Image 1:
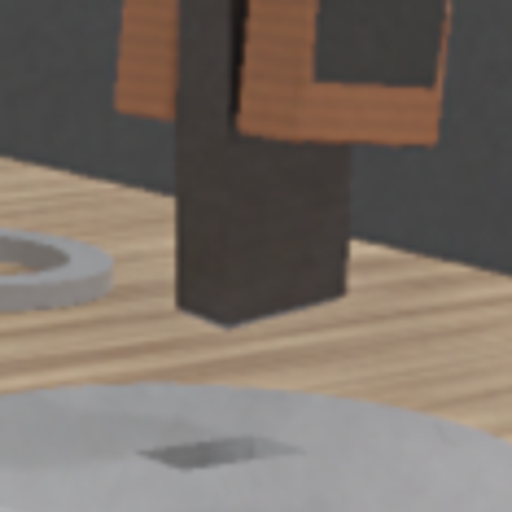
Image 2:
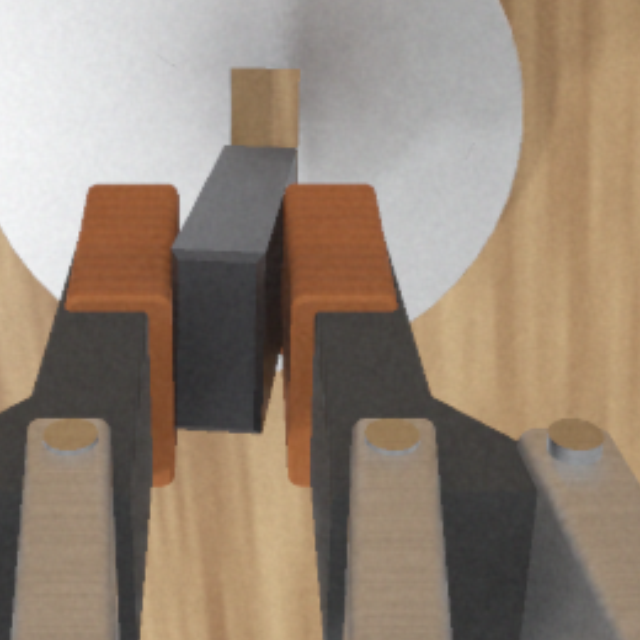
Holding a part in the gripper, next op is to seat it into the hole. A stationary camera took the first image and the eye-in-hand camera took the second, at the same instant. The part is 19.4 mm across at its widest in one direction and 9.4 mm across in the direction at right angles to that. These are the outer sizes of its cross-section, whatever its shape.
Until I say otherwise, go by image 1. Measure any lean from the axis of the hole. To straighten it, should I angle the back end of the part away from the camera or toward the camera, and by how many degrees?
Away from the camera, 7 degrees
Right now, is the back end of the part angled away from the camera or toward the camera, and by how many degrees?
Toward the camera, 7 degrees
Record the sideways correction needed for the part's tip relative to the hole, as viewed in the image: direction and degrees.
Left, 3°
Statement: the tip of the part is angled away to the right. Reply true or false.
true
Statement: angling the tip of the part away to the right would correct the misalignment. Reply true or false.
false
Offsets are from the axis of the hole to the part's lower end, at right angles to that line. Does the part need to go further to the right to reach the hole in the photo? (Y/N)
N
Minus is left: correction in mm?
-3.9 mm
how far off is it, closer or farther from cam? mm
farther, 3.4 mm
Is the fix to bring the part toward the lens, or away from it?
Toward the lens, 3.4 mm.
